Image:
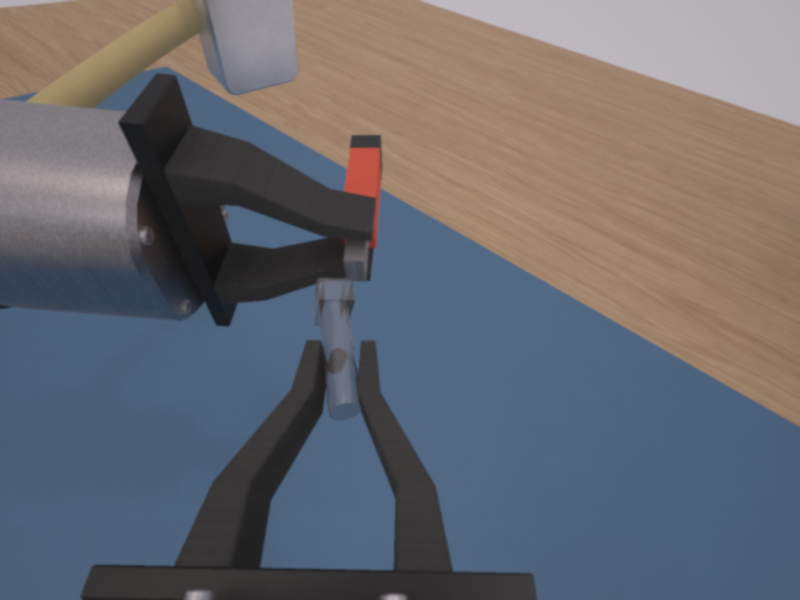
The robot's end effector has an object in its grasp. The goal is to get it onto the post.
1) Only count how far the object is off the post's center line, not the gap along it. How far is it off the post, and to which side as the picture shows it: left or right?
6.8 mm to the left

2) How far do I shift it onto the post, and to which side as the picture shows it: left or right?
6.8 mm to the right

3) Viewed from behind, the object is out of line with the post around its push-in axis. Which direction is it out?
Clockwise

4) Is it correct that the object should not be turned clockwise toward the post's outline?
Yes

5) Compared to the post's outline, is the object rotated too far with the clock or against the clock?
with

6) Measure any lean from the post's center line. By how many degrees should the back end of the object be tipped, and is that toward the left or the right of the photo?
12°, toward the left.

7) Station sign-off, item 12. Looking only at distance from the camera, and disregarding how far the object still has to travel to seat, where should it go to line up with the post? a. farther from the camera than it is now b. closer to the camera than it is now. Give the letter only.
b

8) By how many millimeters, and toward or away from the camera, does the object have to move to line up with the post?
7.2 mm toward the camera.

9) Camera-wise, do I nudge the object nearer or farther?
nearer

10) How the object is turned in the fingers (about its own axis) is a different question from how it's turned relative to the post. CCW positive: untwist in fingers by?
+17°

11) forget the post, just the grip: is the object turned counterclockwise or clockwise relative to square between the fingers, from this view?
clockwise
